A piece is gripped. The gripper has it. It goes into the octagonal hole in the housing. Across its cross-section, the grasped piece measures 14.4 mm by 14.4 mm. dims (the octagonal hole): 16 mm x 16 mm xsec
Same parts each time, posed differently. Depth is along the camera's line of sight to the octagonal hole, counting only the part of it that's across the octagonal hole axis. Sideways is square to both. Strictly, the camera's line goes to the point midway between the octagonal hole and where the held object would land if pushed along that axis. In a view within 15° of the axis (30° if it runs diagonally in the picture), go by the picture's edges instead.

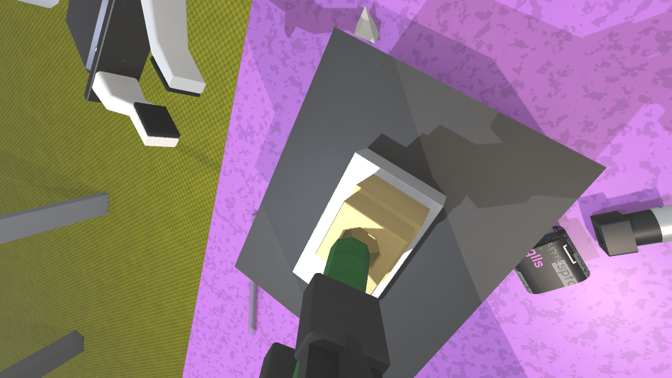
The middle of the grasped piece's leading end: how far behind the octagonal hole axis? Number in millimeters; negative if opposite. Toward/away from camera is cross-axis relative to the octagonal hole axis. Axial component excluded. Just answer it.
1.2

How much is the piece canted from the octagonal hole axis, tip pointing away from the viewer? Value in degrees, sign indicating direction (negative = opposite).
-9

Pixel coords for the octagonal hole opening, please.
[357, 249]

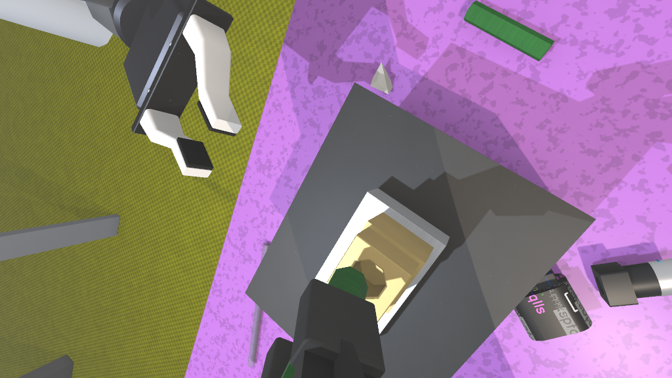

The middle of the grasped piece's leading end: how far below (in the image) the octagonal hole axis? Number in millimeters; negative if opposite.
-2.2

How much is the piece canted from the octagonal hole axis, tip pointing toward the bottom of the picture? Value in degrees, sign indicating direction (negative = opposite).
-6

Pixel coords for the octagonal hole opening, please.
[366, 279]

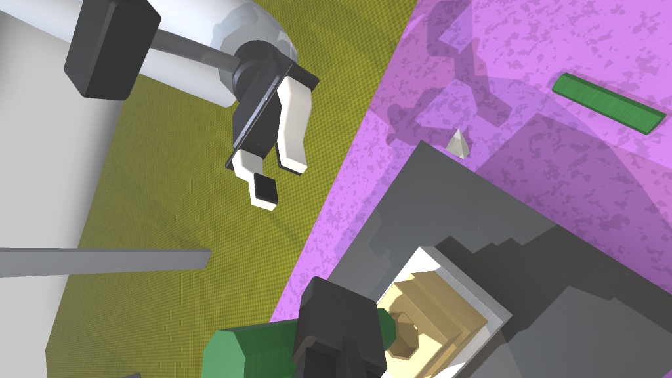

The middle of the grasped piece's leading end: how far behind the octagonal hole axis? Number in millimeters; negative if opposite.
0.4

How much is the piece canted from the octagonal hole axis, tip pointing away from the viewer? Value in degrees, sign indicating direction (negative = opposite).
4

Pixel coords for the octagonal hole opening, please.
[398, 334]

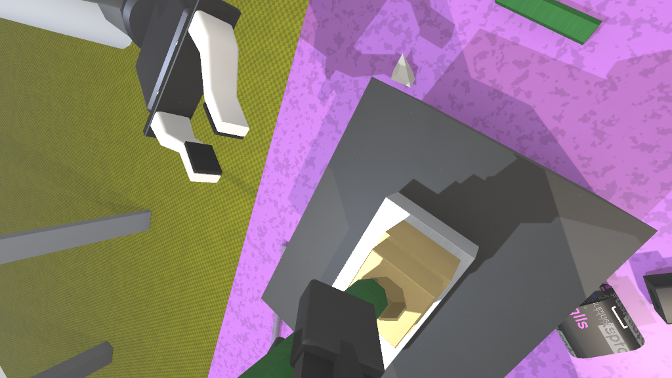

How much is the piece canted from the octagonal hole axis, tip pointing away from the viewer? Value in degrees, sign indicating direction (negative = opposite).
3

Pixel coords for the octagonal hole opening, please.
[383, 298]

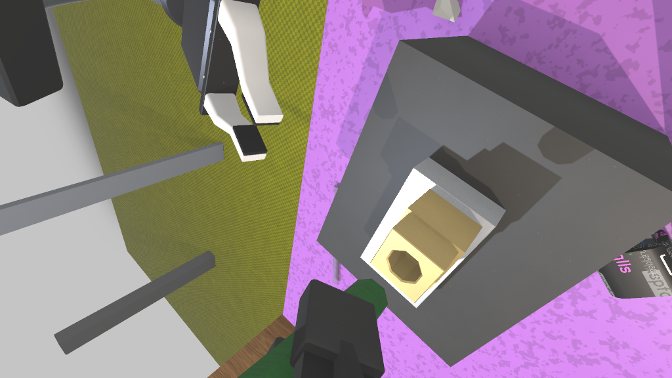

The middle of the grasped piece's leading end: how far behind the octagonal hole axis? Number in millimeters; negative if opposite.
-4.9

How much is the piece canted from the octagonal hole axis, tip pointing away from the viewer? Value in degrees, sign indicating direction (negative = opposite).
22

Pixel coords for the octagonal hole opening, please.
[403, 266]
